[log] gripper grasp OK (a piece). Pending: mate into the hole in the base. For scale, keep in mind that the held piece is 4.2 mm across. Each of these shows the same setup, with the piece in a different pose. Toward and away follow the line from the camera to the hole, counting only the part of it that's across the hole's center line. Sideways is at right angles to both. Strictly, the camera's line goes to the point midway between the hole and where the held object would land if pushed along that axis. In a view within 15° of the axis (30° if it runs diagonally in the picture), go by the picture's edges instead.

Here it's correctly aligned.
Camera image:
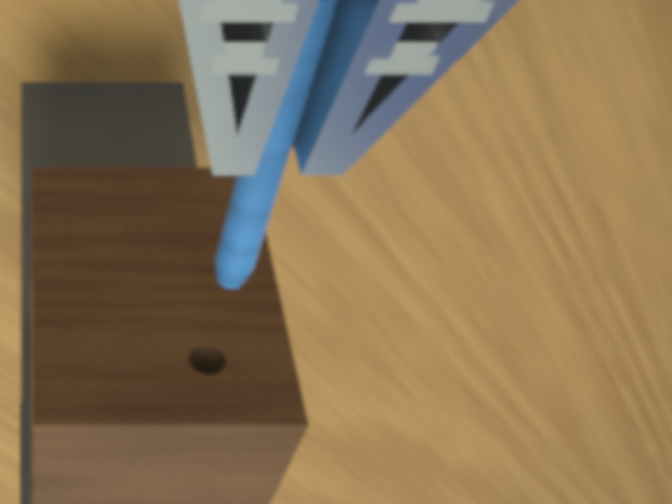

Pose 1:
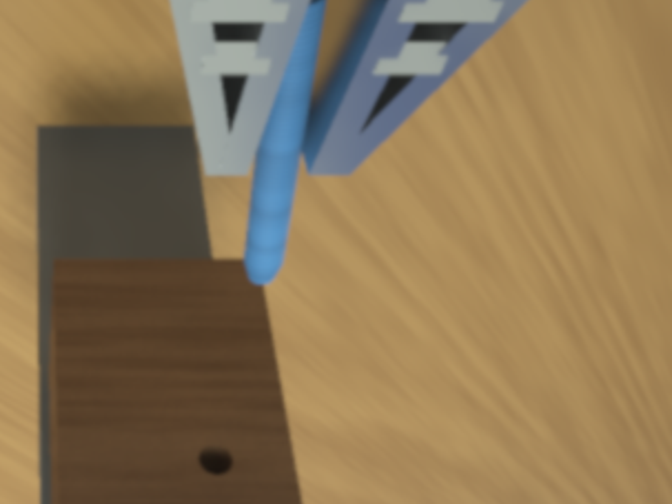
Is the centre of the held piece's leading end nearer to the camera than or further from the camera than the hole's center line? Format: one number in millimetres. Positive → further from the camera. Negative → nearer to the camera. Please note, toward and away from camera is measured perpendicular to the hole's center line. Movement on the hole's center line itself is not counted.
6.6

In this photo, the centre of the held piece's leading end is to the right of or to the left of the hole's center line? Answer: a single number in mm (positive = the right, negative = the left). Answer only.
-2.7
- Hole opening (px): x=215, y=459
